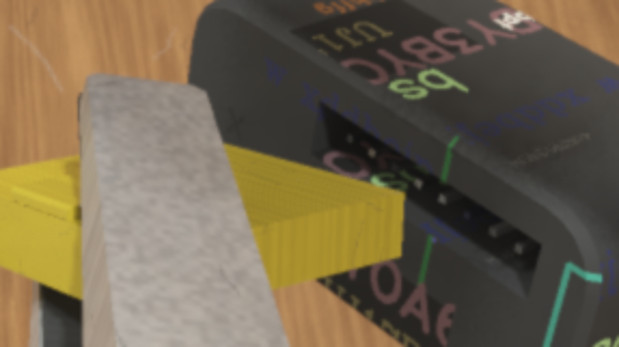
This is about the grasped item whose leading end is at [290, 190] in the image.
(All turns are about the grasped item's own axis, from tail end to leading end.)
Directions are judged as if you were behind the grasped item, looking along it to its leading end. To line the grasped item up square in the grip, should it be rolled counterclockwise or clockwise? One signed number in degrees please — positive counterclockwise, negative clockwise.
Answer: -31
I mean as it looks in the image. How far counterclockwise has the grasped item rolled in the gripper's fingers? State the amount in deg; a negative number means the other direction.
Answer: +31
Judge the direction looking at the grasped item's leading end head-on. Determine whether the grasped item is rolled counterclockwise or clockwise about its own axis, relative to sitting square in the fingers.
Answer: clockwise
